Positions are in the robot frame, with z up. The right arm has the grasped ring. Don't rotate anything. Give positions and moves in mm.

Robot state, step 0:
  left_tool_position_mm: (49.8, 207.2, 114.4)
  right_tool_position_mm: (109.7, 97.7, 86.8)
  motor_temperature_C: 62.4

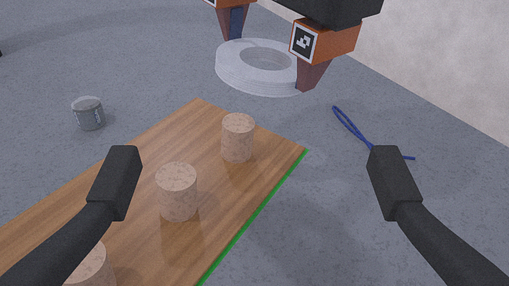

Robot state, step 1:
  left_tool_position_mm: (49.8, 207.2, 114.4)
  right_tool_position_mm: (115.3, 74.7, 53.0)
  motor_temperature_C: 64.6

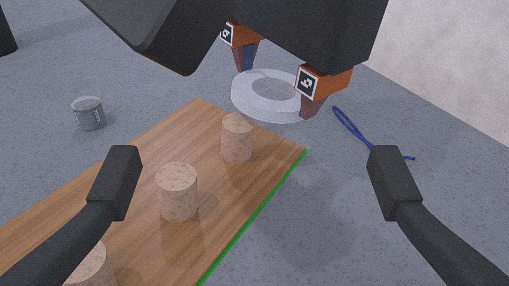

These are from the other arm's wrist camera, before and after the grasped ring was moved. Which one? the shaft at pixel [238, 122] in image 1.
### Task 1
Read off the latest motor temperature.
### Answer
64.6 C
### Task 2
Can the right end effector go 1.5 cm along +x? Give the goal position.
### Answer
(130.3, 74.7, 53.0)
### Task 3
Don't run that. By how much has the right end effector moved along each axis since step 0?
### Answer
(5.6, -23.0, -33.8)
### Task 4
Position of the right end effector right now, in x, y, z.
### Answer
(115.3, 74.7, 53.0)
